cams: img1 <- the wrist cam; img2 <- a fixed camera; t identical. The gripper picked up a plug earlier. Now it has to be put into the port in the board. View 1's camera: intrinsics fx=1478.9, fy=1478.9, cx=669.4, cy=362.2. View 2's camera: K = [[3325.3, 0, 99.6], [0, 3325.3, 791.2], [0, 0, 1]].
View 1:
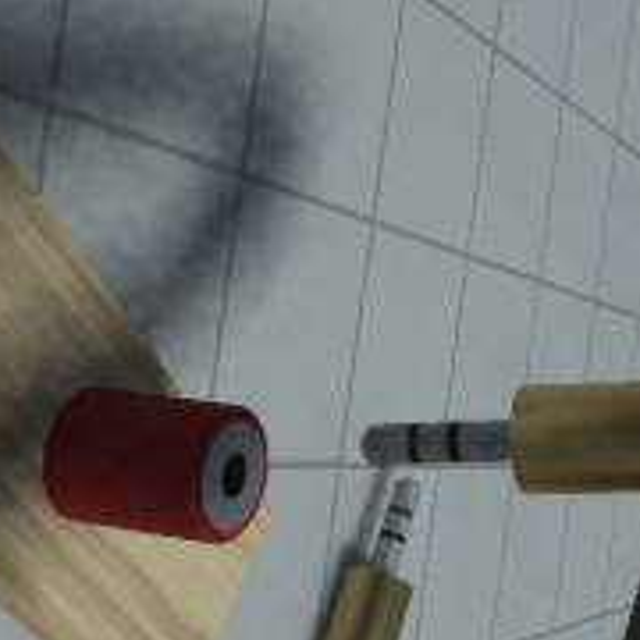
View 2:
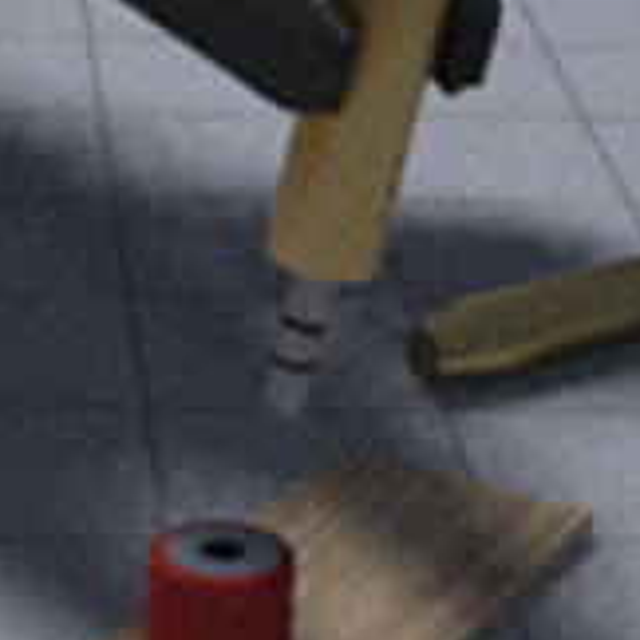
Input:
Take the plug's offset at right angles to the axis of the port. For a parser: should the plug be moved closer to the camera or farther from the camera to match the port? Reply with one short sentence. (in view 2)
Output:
It should be moved closer to the camera.
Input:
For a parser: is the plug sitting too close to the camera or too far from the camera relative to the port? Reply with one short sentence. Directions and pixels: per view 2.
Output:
It is too far from the camera.
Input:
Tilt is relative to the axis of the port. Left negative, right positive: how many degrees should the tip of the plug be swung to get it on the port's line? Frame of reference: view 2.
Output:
9.6°
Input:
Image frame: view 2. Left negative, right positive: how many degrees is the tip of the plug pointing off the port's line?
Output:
-9.6°
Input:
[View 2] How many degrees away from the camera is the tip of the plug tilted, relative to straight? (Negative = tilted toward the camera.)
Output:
4.4°
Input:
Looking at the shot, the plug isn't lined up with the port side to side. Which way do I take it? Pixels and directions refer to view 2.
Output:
Left
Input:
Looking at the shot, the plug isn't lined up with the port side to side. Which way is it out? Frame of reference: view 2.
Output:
Right
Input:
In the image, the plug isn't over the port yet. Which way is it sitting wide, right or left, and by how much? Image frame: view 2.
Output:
Right, 4.3 mm
